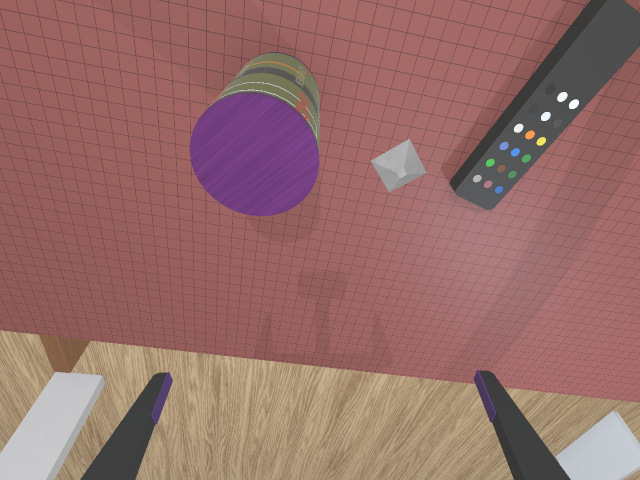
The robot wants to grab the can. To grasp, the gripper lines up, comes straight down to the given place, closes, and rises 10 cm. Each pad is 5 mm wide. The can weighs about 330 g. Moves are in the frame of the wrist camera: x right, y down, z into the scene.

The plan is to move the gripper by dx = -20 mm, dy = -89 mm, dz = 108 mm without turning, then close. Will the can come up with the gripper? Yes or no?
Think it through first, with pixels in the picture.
Open fingertips: (209, 176) and (373, 175)
Their height above the table: 82 mm
Way in: clear.
The fingers overlap it by 40 mm from their tips.
They meet a corner or a slope.
That's too steep for friction to hold.
Answer: No
